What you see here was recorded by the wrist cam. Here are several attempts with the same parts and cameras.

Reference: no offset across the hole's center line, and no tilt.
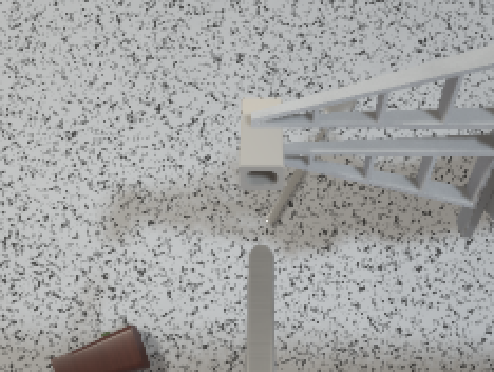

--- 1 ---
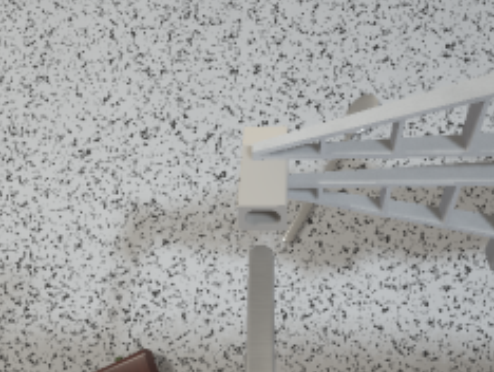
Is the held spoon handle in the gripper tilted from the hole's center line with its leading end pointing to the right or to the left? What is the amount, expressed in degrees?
left, 2°
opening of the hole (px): [262, 218]
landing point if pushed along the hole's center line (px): [262, 227]

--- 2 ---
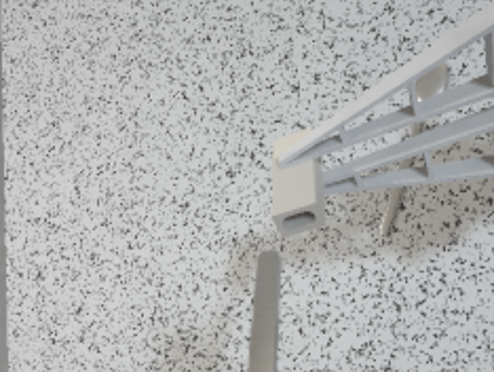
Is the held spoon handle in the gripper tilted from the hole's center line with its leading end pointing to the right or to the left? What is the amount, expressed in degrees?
right, 2°
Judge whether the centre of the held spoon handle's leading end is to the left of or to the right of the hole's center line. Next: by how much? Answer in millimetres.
left, 11.5 mm
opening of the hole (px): [299, 221]
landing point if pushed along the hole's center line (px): [270, 225]

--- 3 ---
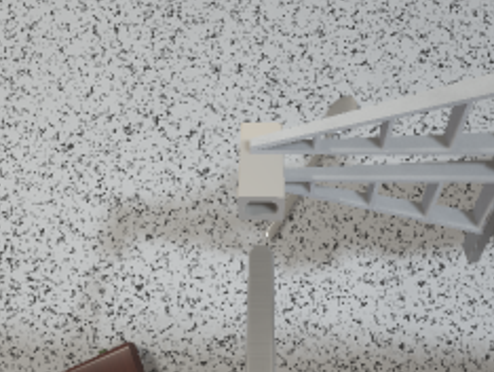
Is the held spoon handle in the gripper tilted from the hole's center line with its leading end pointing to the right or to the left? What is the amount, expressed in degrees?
0°
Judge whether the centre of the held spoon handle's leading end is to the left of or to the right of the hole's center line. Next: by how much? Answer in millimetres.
right, 0.1 mm
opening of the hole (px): [261, 208]
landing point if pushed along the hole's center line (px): [261, 206]
